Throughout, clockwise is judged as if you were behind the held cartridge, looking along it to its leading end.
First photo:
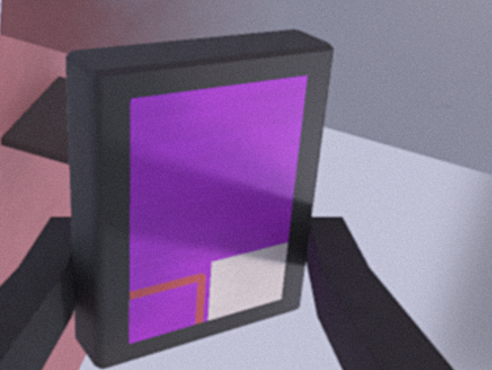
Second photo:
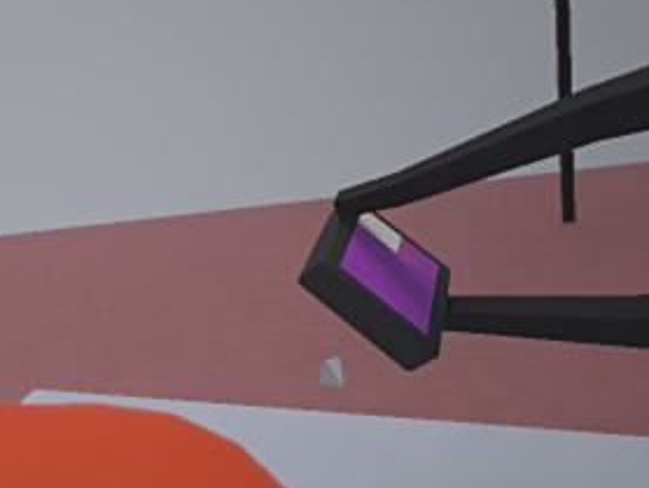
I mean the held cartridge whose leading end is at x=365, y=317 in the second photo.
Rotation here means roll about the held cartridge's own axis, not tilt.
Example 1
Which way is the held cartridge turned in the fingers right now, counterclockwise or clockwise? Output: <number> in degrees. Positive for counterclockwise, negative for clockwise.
-31
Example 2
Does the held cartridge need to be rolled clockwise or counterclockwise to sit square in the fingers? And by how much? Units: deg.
31° counterclockwise
